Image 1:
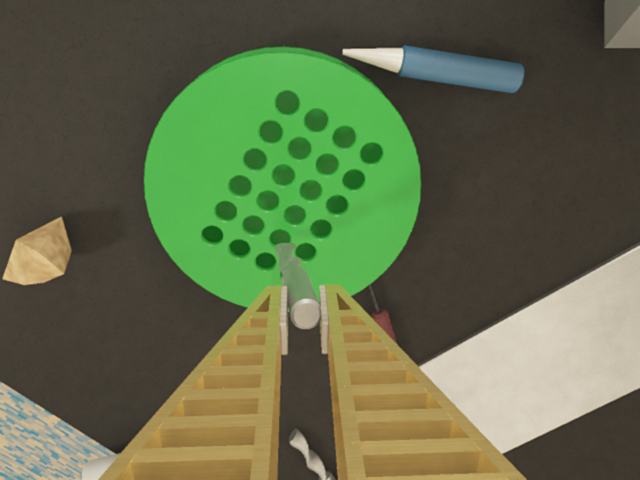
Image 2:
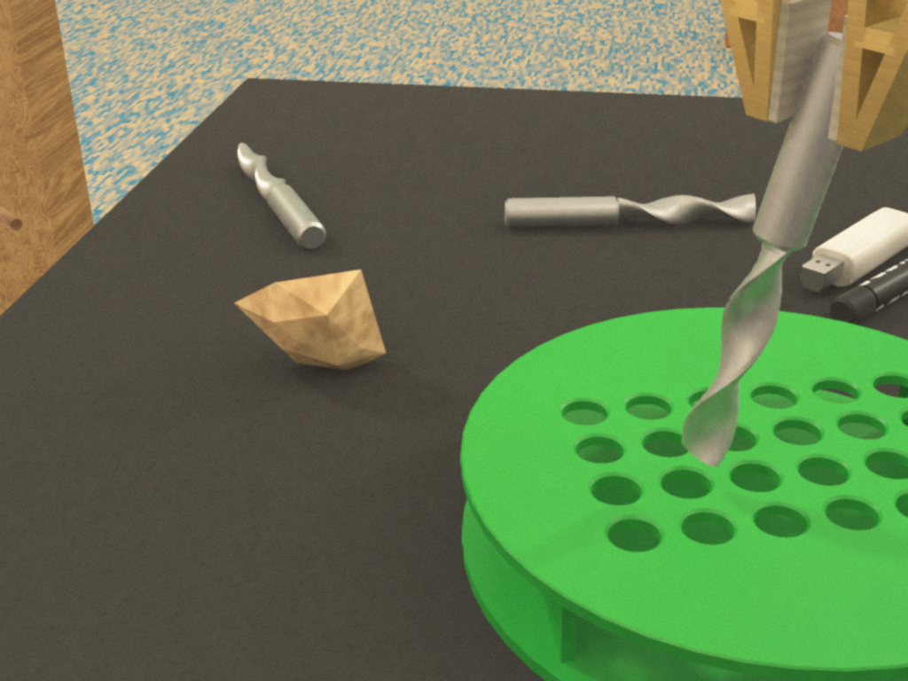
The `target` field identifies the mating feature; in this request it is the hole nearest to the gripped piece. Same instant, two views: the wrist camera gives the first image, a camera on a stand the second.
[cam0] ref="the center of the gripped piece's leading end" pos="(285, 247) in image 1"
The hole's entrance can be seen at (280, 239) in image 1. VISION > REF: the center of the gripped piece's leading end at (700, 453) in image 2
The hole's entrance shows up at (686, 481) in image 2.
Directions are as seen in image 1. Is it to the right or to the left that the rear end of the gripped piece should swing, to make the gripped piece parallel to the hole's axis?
Left

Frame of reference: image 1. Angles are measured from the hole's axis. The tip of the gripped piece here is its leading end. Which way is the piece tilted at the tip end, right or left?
Left

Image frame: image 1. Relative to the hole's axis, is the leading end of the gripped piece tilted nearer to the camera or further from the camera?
Further
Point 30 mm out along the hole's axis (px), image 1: (278, 269)
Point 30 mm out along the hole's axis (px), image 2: (697, 359)
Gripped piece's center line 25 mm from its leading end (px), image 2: (738, 347)
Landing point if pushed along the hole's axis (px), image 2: (696, 488)
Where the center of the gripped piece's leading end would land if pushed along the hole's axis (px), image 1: (285, 239)

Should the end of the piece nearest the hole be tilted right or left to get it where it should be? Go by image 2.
right

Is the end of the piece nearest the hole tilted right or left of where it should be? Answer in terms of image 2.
left

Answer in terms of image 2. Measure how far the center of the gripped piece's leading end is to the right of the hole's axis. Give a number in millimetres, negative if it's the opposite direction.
2.3

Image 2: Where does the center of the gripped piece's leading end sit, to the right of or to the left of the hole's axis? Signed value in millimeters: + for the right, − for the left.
2.3
